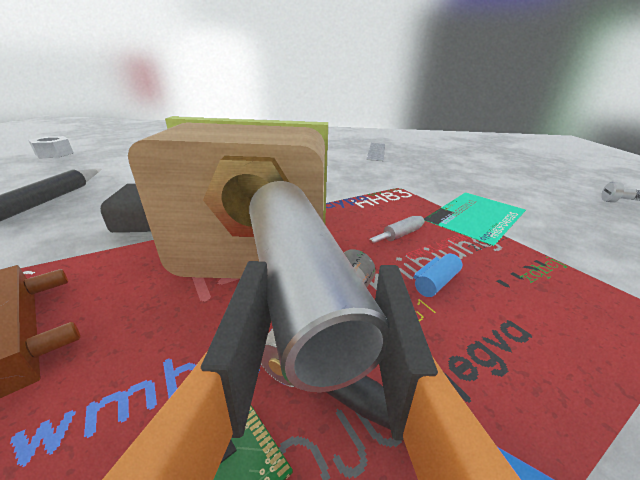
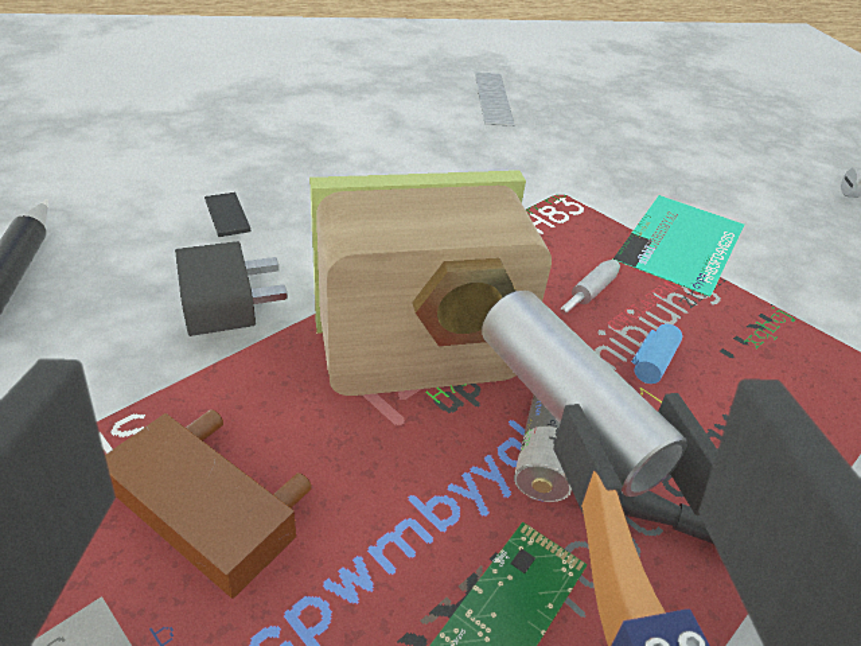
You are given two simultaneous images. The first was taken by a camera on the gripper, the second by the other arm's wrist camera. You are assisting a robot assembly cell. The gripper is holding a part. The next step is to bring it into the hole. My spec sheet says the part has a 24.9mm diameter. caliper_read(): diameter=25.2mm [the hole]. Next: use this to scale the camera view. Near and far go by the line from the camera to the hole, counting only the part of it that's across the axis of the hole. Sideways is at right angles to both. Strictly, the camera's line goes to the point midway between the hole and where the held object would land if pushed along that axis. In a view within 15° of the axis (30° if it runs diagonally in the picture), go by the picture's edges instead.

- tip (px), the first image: x=279, y=209
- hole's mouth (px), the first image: x=250, y=201
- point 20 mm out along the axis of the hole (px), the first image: x=238, y=222
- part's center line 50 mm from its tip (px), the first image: x=309, y=280
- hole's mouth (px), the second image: x=470, y=309
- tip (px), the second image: x=510, y=318
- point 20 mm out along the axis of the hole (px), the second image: x=484, y=345
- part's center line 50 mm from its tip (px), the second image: x=598, y=409
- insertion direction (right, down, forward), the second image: [-0.21, -0.66, 0.72]
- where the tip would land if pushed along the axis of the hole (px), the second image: x=505, y=306
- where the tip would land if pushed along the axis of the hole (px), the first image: x=281, y=203
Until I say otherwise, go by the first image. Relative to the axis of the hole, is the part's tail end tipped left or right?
right
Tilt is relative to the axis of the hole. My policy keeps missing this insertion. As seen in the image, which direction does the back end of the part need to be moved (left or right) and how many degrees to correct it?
Left, 15.5 degrees
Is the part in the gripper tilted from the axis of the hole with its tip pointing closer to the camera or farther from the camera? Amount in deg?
farther, 8.8°
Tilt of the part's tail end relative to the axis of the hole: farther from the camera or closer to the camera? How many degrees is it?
closer, 8.8°
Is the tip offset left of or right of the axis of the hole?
right
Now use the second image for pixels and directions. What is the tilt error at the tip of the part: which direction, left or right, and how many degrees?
Left, 16.4°
